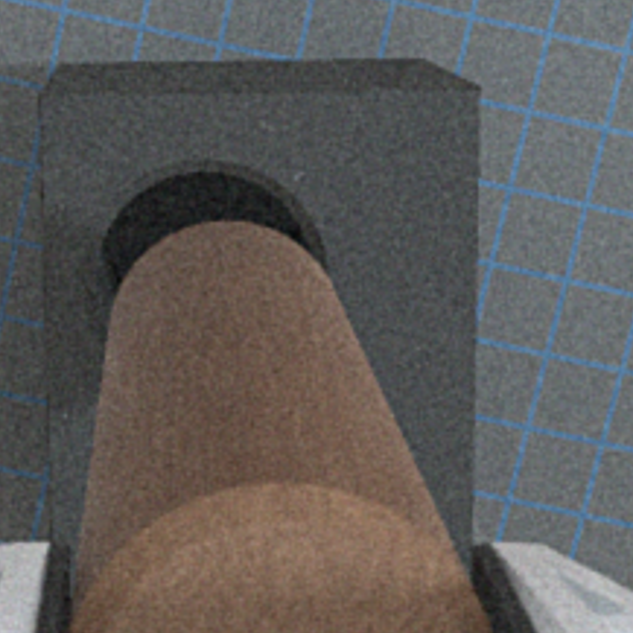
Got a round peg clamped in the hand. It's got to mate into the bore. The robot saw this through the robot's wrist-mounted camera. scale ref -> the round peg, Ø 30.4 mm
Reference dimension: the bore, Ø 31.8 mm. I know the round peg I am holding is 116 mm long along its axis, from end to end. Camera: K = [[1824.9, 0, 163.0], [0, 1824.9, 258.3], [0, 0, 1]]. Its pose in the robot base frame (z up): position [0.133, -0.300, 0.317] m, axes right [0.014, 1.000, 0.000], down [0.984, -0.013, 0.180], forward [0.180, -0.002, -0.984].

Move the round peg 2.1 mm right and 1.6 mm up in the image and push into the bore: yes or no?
No. That move goes the wrong way. Shift the round peg 2.1 mm left and 1.6 mm up in the image. Then slide it straight in.
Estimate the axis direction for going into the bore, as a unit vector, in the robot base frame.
[0.00, 0.00, -1.00]
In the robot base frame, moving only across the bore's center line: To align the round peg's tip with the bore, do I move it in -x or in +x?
-x
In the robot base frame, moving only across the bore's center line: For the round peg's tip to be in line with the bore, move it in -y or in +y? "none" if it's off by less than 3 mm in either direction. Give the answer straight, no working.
none
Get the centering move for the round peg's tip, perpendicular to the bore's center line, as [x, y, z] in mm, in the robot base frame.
[-1.7, -2.1, 0.0]
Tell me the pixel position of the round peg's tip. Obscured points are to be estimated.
(225, 333)
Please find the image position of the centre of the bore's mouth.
(205, 282)
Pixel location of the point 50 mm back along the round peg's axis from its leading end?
(241, 439)
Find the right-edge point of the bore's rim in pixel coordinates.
(314, 282)
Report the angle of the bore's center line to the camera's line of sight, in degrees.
11°
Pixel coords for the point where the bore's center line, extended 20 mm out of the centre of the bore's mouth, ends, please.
(208, 310)
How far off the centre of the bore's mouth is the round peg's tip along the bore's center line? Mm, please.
Can't tell exactly from nearly end-on: roughly 17 to 45 mm. A look from the side would settle it.
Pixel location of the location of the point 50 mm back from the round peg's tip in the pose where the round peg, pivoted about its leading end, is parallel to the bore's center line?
(242, 439)
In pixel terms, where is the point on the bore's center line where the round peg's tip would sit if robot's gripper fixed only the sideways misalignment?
(209, 320)
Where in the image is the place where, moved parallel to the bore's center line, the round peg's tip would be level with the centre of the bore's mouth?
(219, 293)
